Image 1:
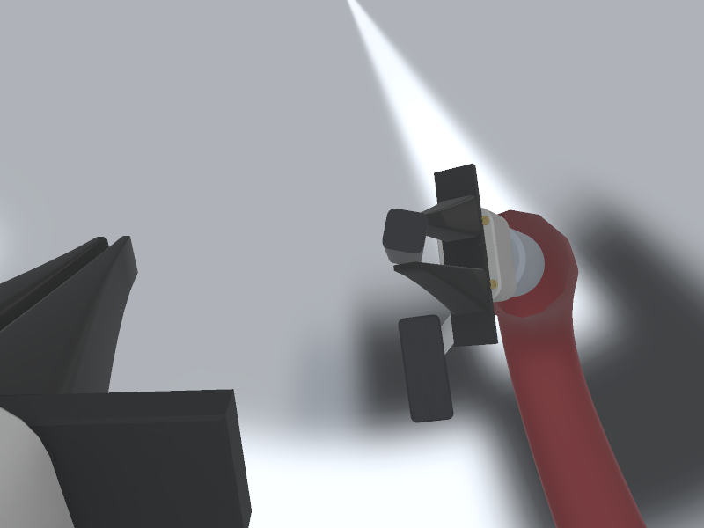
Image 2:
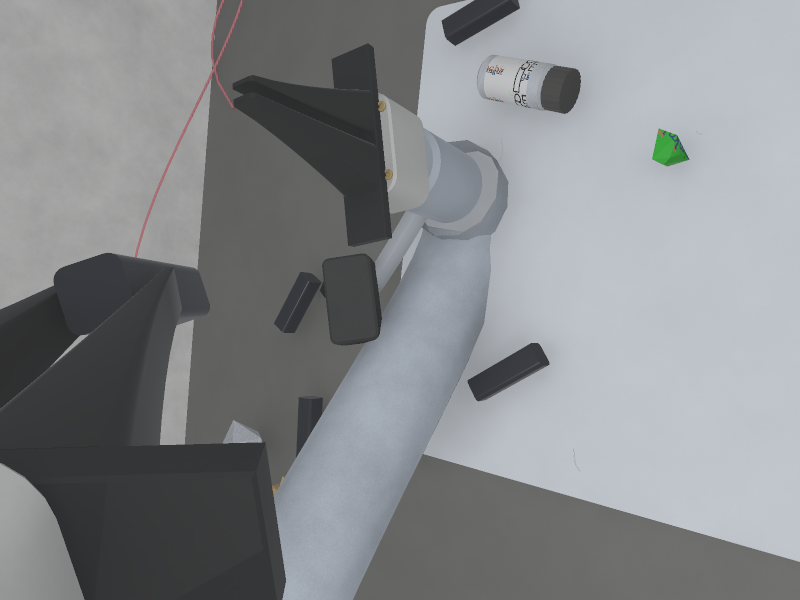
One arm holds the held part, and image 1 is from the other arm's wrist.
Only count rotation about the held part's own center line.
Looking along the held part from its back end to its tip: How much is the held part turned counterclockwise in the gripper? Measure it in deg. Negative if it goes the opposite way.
17
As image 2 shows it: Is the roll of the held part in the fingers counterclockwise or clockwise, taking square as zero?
Counterclockwise
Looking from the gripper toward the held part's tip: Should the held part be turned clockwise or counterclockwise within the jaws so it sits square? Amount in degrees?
Clockwise, 17°
